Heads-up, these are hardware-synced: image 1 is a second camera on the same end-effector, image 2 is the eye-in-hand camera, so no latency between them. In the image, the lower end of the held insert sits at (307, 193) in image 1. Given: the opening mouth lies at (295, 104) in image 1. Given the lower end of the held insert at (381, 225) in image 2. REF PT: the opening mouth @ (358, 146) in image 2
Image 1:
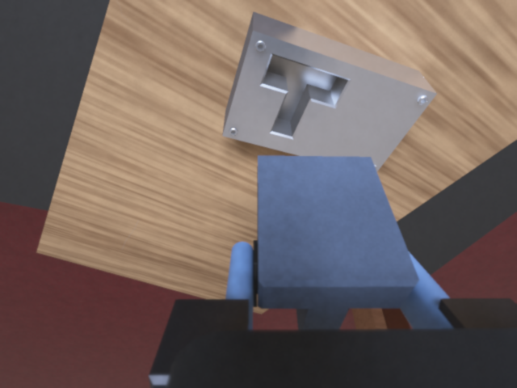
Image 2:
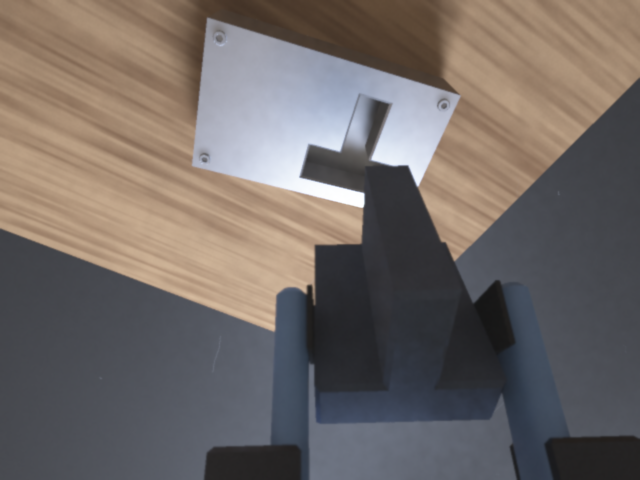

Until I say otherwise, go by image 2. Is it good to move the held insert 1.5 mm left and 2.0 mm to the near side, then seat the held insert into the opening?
No. That move goes the wrong way. Twist the held insert 16.8° clockwise, as seen from its tail end. Move the held insert 1.5 mm left and 2.0 mm to the far side. Then slide it straight in.
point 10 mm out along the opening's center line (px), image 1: (297, 114)
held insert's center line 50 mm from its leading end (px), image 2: (412, 357)
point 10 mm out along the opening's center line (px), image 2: (361, 155)
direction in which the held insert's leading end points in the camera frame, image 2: [-0.02, -0.58, 0.81]
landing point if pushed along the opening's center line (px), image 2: (361, 141)
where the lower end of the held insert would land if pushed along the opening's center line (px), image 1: (293, 108)

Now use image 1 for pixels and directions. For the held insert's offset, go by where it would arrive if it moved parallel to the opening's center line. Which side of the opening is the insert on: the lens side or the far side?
the far side

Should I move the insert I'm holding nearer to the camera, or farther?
I should move it nearer.
